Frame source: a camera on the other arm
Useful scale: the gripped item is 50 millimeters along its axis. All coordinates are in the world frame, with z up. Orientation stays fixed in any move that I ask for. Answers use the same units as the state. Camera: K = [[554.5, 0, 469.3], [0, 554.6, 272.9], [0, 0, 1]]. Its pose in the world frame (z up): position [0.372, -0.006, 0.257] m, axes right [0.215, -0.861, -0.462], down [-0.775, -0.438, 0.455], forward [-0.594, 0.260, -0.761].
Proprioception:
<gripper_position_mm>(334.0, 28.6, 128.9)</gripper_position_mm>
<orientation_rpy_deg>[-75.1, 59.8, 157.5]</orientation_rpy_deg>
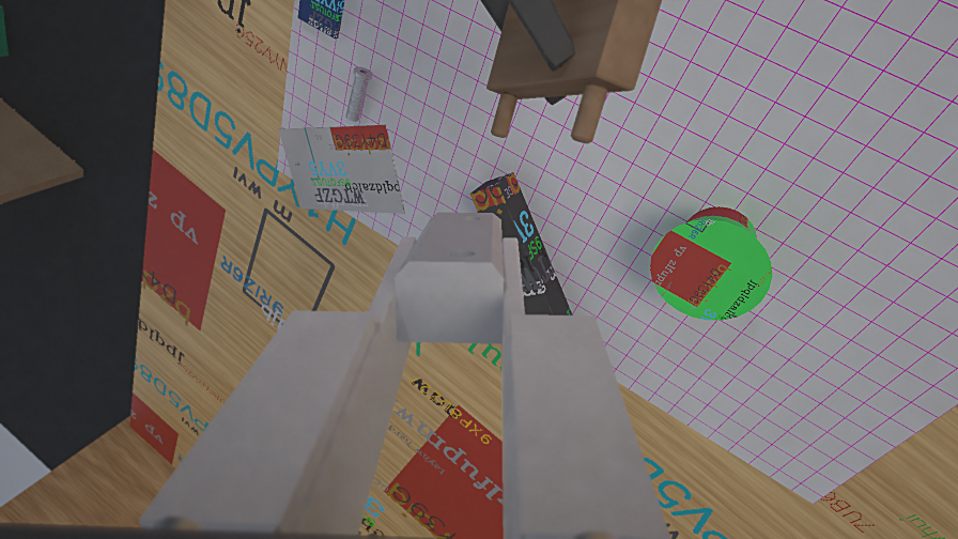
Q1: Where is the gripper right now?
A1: (334.0, 28.6, 128.9)

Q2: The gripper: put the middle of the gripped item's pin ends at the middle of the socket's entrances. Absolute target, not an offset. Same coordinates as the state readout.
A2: (310.0, 34.5, 139.8)
